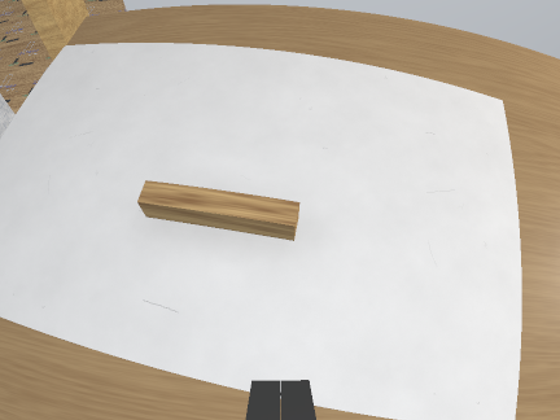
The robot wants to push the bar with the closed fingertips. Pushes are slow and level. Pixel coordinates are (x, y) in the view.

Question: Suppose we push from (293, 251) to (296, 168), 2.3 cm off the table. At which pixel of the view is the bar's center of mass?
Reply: (217, 209)

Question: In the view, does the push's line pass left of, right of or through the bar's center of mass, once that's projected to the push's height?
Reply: Right of it

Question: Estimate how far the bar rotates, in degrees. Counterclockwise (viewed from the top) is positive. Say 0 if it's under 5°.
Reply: 39
